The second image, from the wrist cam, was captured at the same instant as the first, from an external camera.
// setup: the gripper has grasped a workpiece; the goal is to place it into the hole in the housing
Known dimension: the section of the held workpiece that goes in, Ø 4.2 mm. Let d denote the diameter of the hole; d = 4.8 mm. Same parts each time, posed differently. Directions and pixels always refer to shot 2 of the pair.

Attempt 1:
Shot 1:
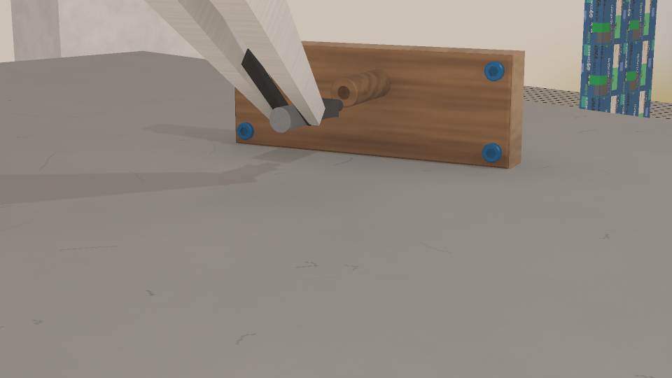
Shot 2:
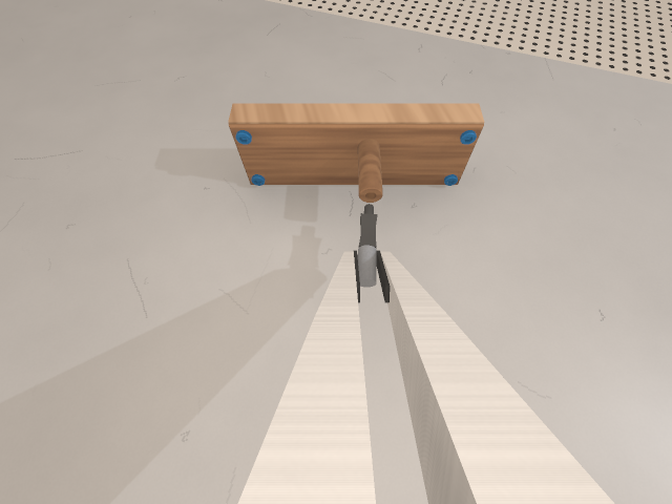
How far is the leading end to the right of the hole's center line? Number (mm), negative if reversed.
-0.9

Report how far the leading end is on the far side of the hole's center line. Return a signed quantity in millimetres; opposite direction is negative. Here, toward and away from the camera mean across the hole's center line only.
3.9
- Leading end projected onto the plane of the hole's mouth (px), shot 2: [368, 201]
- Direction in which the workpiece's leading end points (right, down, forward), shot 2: [0.07, -0.87, 0.48]

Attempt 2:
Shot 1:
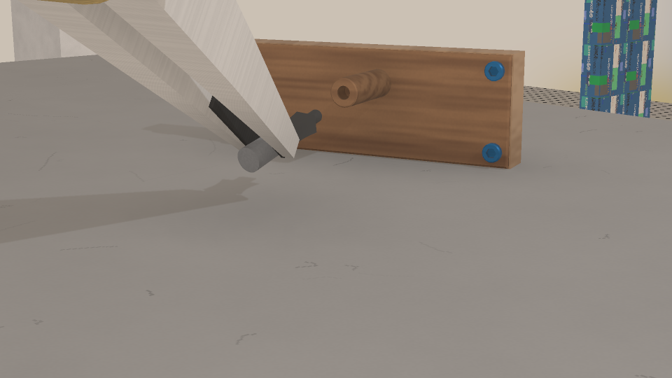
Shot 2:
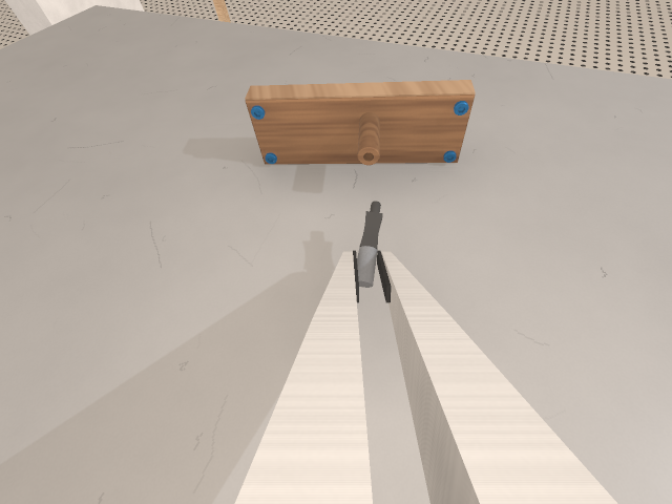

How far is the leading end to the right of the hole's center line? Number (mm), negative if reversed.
3.6

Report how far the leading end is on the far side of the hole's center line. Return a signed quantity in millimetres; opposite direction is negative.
3.6
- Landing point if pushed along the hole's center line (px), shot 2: [376, 163]
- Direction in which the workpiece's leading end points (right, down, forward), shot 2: [0.18, -0.92, 0.36]

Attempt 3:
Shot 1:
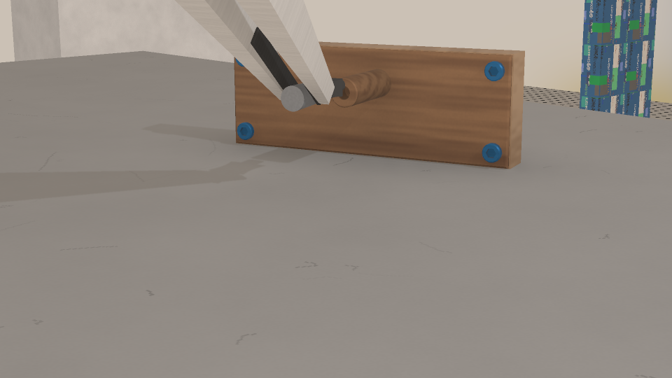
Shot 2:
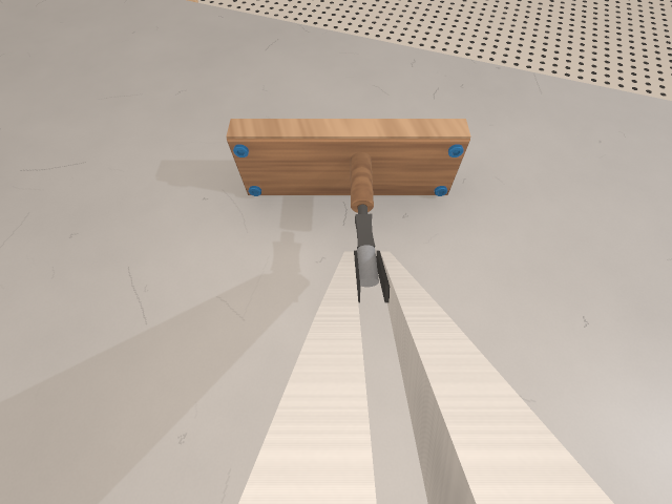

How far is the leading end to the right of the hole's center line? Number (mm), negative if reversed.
0.1

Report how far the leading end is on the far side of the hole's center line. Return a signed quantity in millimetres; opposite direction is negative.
-3.0
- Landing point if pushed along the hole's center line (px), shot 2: [362, 202]
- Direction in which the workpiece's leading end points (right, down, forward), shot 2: [-0.04, -0.87, 0.50]

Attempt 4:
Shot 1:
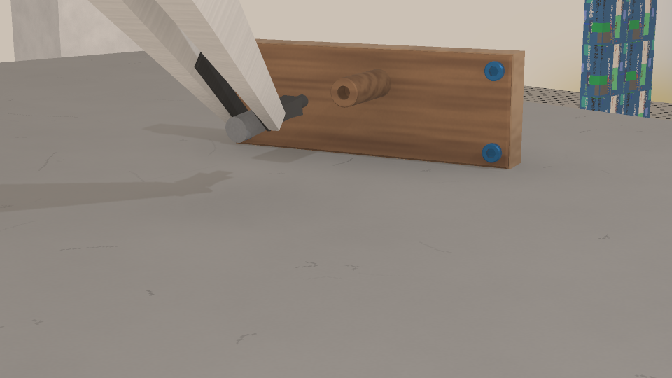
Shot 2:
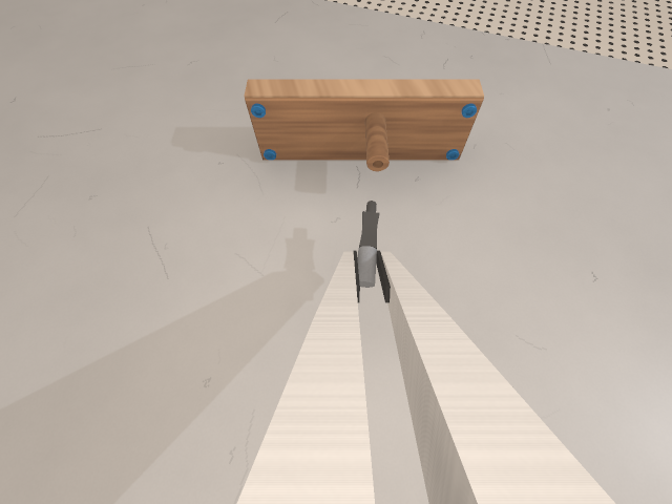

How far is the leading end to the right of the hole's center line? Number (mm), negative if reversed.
-3.6

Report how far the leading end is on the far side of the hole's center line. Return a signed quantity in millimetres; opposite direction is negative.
-0.5
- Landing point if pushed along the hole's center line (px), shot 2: [370, 164]
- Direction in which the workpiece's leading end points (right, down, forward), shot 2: [0.11, -0.92, 0.37]

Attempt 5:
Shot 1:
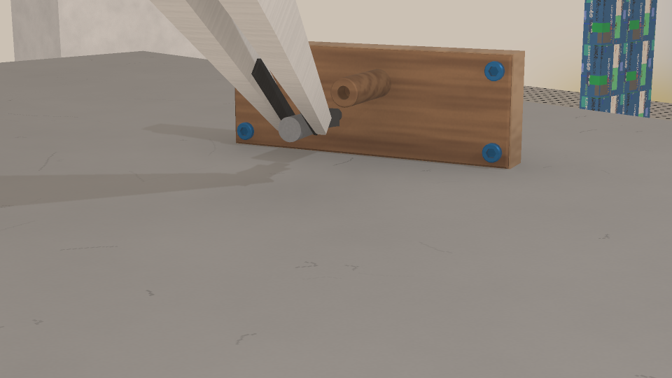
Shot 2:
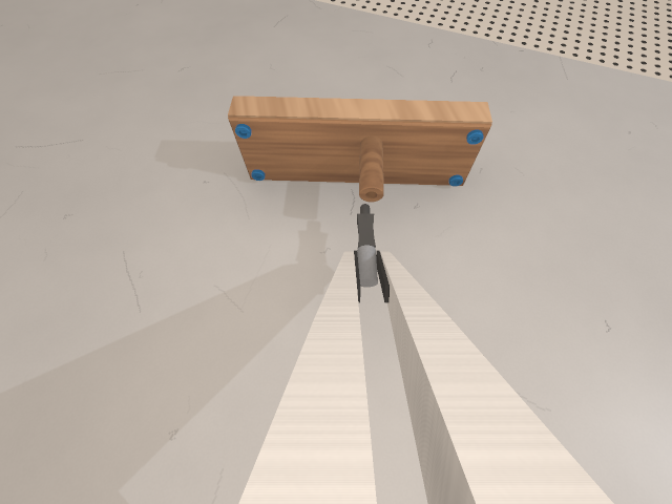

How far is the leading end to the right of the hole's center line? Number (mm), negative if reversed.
-2.7

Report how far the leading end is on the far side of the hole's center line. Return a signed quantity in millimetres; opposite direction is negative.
7.5
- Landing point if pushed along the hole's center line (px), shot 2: [364, 205]
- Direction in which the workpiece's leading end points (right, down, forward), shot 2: [0.00, -0.88, 0.48]

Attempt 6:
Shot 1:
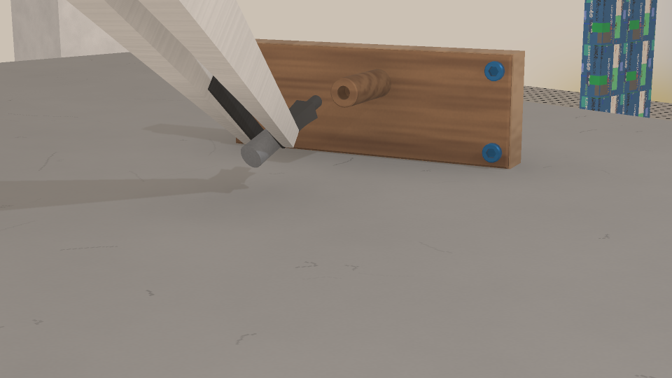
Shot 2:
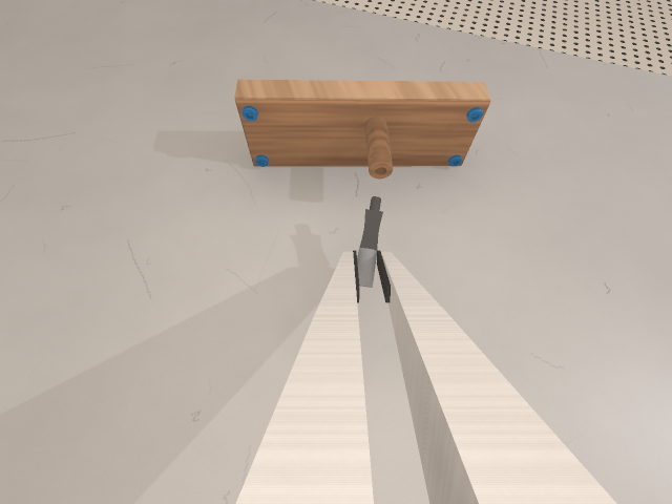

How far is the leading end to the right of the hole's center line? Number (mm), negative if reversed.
-3.0

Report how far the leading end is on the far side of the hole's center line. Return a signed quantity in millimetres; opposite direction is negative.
0.3
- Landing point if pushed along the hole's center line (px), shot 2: [373, 172]
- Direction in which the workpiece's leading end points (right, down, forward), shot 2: [0.16, -0.98, 0.12]
